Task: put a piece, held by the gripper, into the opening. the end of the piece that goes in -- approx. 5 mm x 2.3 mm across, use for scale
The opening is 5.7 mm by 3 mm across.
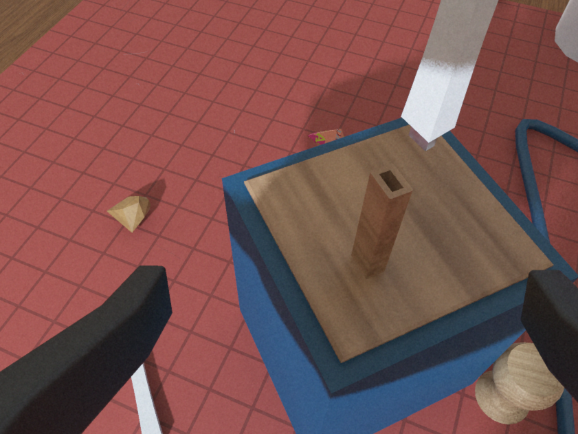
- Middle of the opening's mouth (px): (391, 180)
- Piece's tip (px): (421, 141)
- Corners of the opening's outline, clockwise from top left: (379, 173), (390, 169), (403, 187), (392, 191)
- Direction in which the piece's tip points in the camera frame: [0.01, 0.50, 0.87]
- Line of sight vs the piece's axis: 42.0°
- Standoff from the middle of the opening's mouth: 16.2 mm
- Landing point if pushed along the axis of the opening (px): (404, 192)
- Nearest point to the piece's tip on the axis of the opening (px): (406, 128)
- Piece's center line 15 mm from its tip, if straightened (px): (441, 79)

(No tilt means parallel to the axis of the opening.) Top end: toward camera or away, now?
toward

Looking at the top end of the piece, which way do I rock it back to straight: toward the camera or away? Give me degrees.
Away from the camera, 4.2°

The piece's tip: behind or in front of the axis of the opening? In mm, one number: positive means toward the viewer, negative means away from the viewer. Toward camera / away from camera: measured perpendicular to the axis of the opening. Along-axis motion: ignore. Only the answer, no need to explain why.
+2.3

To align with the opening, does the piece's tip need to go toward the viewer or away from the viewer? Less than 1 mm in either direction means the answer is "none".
Away

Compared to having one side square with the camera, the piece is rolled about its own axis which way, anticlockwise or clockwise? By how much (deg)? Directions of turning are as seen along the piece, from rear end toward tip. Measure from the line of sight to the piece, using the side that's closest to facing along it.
34.1° clockwise

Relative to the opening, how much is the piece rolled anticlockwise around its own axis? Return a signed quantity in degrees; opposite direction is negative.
+9.4
